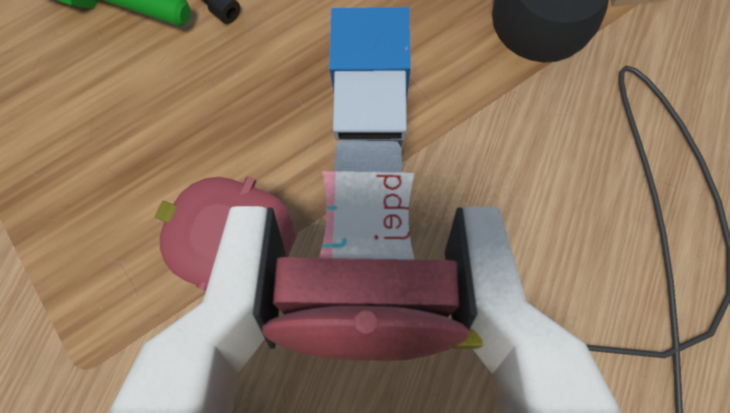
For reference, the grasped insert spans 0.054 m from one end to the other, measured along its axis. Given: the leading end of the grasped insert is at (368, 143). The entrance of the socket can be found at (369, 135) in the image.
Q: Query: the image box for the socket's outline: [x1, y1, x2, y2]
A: [339, 133, 399, 138]
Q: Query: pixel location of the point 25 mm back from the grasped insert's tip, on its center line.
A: (367, 233)
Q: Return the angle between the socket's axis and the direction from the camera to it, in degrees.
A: 67
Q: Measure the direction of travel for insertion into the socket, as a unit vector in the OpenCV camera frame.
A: [0.01, -0.97, 0.25]
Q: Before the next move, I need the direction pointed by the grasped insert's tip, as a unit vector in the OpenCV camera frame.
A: [0.02, -0.93, 0.37]
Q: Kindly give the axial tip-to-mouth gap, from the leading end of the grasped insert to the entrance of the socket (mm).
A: 11.1
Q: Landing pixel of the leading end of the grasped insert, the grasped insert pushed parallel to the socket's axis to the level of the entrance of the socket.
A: (368, 104)
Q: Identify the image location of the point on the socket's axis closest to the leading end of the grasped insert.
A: (369, 169)
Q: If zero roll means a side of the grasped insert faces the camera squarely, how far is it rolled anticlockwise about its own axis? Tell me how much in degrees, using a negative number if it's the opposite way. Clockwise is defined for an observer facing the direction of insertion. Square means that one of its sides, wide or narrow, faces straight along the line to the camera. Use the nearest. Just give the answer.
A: 0
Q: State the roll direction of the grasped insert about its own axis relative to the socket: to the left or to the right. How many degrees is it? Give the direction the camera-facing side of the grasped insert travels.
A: 2° right
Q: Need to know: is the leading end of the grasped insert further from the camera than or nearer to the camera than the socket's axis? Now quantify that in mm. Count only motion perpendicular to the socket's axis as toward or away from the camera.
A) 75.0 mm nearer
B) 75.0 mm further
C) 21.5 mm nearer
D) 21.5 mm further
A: C
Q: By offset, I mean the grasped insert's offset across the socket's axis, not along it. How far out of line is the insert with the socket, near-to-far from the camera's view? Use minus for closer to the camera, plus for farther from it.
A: -21.5 mm
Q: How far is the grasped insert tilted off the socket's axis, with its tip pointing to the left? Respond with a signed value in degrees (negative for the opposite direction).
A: -1
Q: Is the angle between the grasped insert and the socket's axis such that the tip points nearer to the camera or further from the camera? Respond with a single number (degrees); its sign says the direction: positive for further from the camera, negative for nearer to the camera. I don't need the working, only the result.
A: 7
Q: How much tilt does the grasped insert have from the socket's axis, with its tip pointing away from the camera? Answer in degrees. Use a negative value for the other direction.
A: 7
